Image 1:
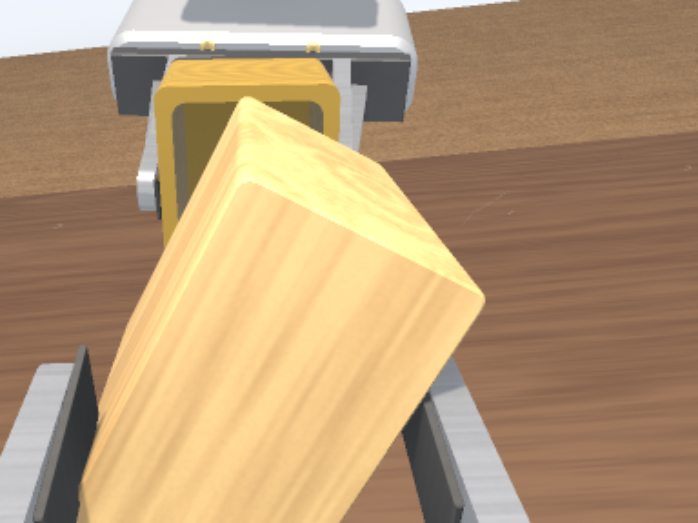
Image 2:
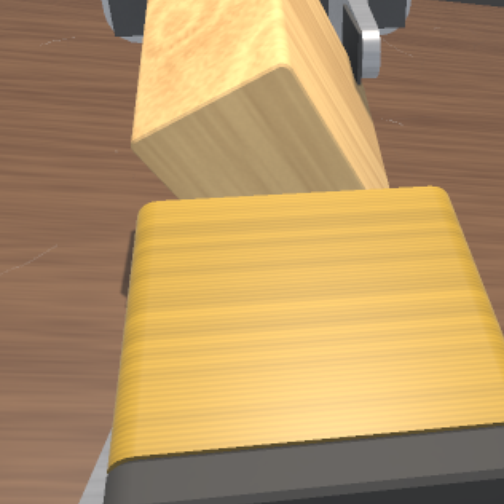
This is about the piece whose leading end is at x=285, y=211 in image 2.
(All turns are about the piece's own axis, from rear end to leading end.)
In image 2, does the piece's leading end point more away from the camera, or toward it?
Toward
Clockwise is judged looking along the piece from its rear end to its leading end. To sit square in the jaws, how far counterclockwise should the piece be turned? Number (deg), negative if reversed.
+28
